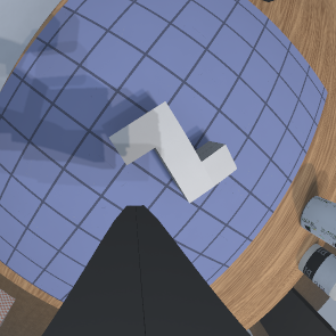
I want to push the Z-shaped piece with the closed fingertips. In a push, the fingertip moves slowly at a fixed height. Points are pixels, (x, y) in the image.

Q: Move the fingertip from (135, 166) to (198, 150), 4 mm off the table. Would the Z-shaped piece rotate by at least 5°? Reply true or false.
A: true
